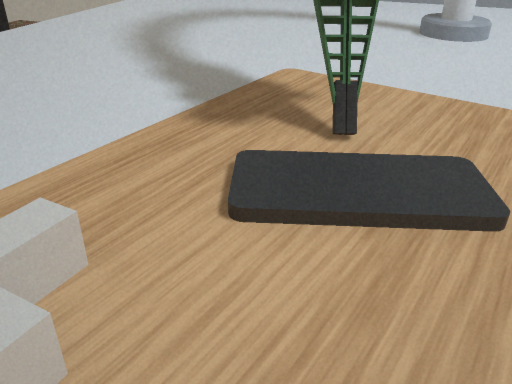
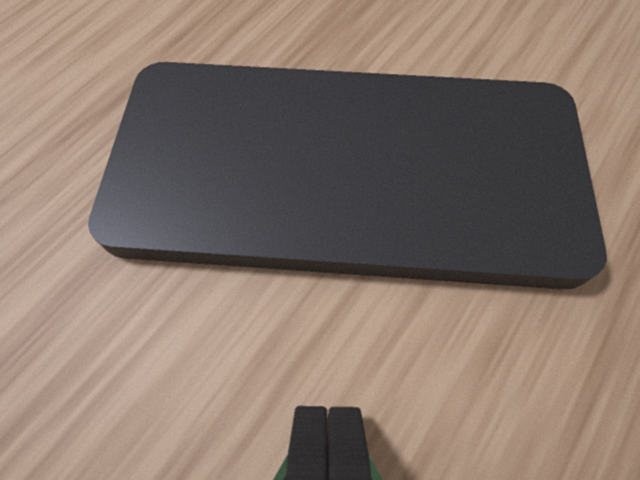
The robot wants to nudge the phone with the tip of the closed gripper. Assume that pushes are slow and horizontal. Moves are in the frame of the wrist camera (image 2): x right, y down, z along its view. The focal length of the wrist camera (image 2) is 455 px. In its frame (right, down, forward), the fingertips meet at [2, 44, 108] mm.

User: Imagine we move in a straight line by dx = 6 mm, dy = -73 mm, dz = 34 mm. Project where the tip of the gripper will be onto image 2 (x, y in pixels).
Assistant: [345, 146]

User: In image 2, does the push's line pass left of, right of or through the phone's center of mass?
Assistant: Through it

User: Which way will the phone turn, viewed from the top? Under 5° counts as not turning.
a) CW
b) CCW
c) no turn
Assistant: c
